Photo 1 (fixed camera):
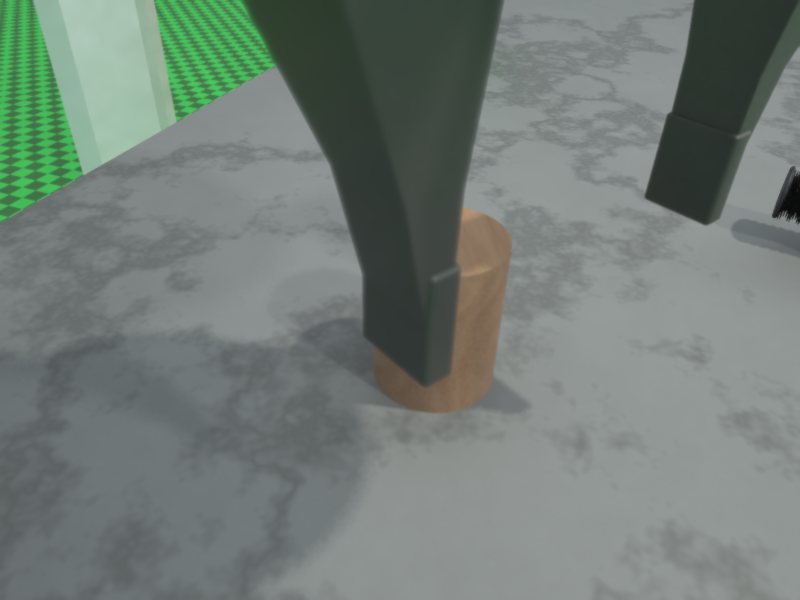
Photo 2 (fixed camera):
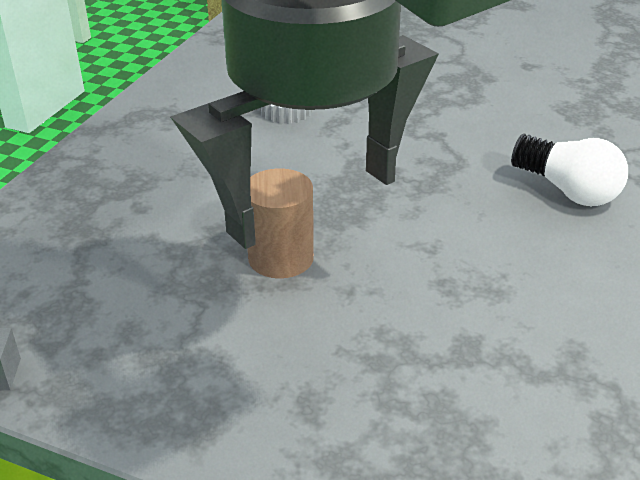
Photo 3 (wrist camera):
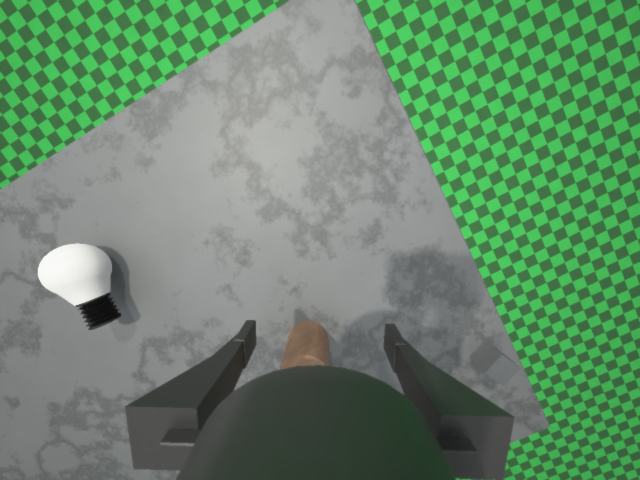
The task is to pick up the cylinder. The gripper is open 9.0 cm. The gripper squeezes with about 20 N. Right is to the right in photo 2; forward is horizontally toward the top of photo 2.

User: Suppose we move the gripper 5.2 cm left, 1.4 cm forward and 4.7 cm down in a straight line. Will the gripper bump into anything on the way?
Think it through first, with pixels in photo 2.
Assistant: Path of the gripper's tip: [313, 205] to [229, 256]
Height above the table: 7.8 cm to 3.0 cm
After 4.6 cm, a finger hits the cylinder at [310, 193].
Answer: Yes
